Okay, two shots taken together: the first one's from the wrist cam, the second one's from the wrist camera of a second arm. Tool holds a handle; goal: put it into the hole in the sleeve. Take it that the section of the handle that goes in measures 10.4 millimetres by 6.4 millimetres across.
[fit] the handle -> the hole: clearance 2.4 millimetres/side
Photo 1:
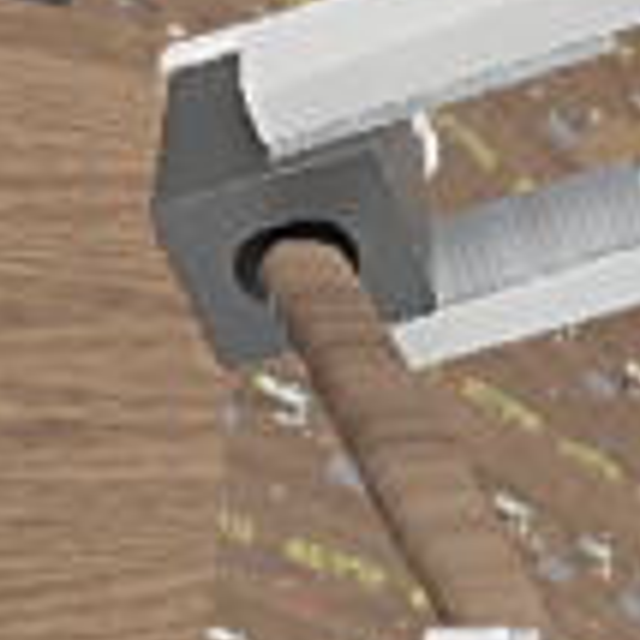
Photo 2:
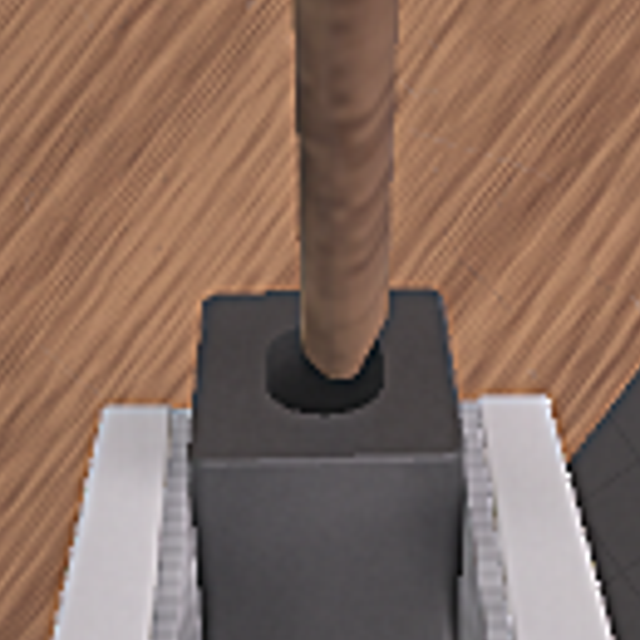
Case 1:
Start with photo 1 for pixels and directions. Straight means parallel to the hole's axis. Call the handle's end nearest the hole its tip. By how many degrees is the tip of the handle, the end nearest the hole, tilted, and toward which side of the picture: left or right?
14° to the left
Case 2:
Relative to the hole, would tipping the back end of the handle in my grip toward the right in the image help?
No
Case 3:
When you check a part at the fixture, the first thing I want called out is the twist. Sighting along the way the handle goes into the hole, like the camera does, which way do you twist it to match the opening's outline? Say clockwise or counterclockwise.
counterclockwise
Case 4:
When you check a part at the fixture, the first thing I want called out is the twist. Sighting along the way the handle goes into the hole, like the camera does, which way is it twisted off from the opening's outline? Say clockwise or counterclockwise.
clockwise
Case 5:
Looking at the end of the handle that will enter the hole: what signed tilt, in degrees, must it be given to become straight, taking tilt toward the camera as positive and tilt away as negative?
6°
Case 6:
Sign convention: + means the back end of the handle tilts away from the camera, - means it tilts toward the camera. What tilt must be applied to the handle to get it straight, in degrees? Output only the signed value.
+6
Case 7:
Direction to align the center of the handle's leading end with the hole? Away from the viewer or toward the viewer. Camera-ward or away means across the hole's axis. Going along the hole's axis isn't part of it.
away
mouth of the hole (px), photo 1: [296, 263]
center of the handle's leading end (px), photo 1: [295, 256]
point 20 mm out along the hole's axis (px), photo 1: [294, 356]
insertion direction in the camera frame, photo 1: [-0.13, -0.61, 0.78]
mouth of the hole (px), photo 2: [324, 367]
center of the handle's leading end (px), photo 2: [344, 354]
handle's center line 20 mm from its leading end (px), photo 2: [345, 198]
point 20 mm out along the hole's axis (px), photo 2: [319, 177]
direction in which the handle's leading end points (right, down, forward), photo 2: [0.00, 0.68, 0.73]
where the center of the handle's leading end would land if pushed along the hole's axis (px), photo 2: [345, 369]
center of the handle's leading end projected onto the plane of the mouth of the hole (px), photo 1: [295, 248]
